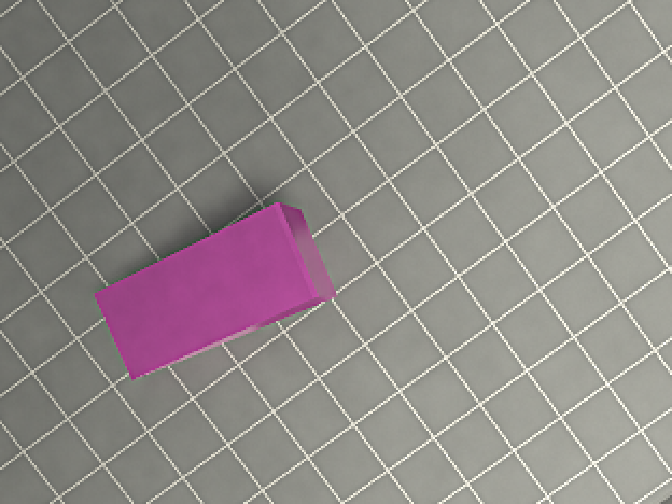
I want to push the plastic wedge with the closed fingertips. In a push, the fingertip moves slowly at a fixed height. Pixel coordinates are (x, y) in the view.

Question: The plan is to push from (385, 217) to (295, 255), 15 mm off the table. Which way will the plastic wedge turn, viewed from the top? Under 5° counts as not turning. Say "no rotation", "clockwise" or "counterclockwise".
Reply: no rotation
